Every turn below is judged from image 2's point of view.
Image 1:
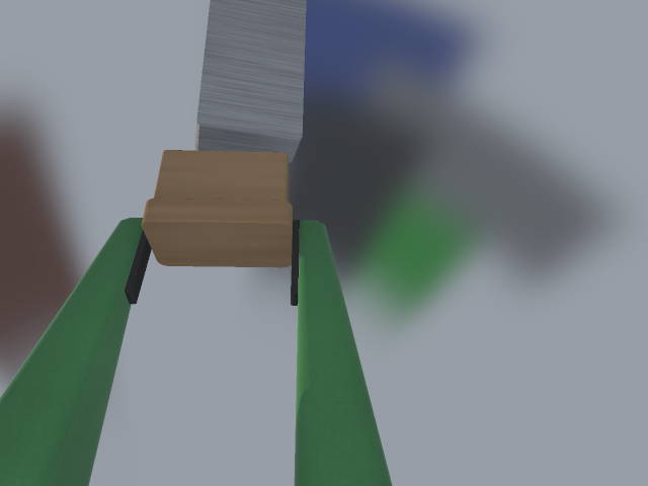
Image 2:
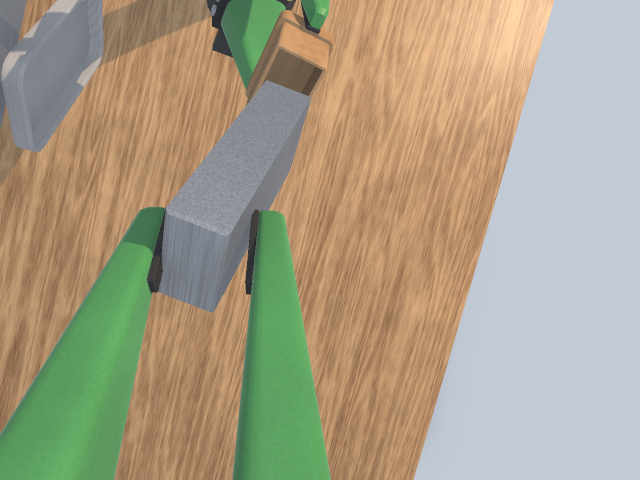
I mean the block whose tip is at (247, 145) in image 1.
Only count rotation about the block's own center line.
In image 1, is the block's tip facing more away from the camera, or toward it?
Toward
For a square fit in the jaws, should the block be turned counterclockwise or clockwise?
Counterclockwise
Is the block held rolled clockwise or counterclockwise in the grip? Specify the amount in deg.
Clockwise, 13°
